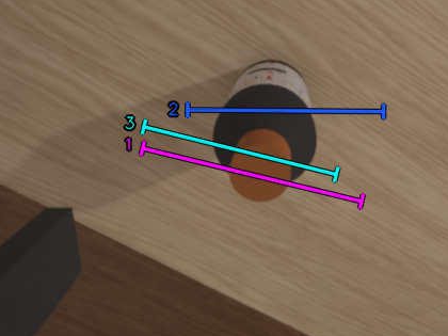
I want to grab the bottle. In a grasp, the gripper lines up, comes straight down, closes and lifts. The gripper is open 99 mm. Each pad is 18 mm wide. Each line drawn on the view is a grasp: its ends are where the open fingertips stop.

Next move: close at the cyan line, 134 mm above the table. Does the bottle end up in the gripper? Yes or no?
Yes
